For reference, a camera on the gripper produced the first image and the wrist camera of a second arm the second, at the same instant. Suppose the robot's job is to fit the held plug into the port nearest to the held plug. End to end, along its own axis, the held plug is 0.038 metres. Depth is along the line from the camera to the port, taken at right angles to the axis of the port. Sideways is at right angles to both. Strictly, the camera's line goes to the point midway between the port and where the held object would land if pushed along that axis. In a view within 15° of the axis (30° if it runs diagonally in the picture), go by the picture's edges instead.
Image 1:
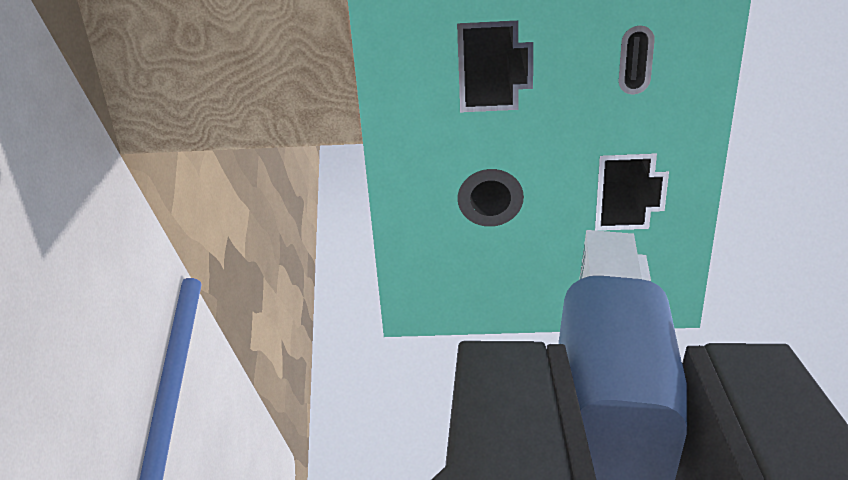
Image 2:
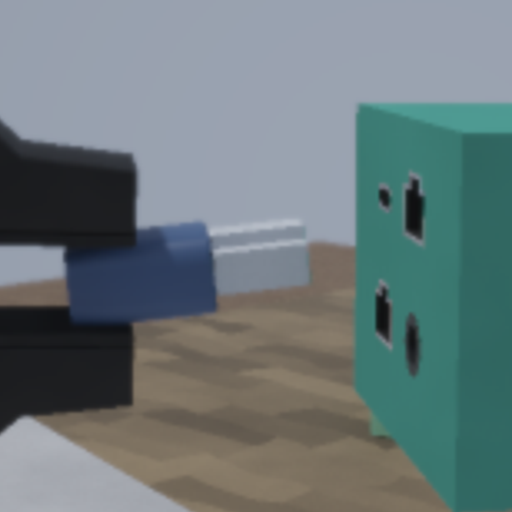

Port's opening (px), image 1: [625, 193]
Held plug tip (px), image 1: [604, 265]
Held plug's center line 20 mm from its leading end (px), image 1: [613, 350]
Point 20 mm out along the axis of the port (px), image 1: [650, 262]
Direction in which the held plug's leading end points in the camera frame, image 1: [0.13, -0.51, 0.85]
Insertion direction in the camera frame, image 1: [0.03, -0.54, 0.84]
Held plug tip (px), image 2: [304, 255]
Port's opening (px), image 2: [414, 213]
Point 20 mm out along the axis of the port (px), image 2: [292, 215]
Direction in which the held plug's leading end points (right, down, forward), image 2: [0.98, -0.11, 0.17]
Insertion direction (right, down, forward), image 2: [0.97, -0.02, 0.23]
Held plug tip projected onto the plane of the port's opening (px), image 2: [416, 252]
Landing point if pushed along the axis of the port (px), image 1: [586, 202]

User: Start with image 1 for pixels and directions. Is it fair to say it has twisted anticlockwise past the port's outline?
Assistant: No

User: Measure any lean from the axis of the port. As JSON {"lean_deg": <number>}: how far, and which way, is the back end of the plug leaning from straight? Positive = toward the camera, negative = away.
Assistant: {"lean_deg": 4}

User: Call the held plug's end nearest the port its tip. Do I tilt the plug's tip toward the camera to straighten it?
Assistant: Yes.

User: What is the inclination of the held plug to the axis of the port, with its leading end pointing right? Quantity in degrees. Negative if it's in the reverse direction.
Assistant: 5
